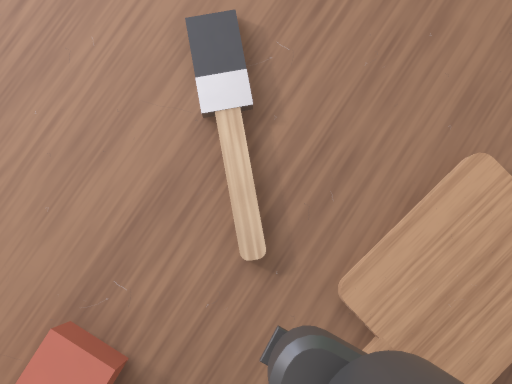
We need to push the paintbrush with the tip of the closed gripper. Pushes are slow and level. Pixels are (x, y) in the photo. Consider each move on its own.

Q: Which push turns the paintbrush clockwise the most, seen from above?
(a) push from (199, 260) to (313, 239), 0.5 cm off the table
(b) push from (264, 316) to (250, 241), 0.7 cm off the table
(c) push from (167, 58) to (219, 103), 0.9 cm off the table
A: (c)

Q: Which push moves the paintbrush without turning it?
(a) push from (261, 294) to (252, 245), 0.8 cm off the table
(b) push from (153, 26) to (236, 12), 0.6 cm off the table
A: (a)

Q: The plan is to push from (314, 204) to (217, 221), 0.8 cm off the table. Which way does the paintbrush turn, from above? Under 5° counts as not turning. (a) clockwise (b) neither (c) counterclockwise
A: a

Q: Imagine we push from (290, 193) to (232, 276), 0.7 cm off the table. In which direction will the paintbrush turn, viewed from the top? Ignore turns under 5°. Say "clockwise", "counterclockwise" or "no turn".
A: clockwise
